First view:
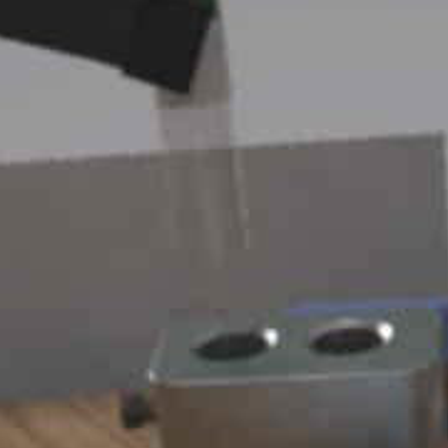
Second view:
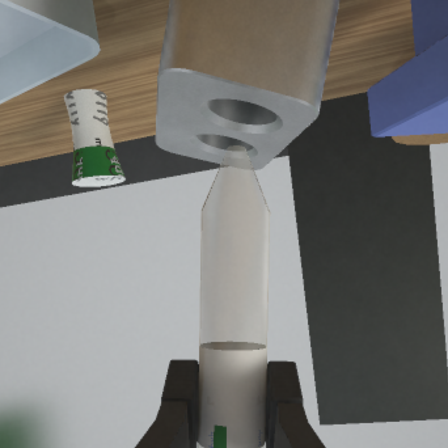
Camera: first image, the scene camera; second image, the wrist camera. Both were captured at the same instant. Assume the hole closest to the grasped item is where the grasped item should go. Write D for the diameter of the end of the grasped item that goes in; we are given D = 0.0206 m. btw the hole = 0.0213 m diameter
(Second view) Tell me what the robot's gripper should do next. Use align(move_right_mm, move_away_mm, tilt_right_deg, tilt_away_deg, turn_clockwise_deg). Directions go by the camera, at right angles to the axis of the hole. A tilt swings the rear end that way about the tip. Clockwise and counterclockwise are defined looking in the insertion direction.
align(-0.3, 2.0, -9, 0, 0)
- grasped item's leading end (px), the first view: [221, 311]
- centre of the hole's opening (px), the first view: [232, 342]
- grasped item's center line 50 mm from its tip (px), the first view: [198, 134]
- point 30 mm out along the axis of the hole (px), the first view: [219, 243]
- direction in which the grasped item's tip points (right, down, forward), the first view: [0.10, 0.92, 0.39]
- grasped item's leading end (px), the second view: [236, 148]
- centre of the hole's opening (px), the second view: [241, 117]
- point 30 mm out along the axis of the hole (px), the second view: [223, 217]
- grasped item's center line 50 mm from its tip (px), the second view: [233, 317]
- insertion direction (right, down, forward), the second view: [0.18, -0.98, -0.06]
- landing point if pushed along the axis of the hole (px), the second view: [242, 115]
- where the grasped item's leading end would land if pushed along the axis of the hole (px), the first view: [225, 342]
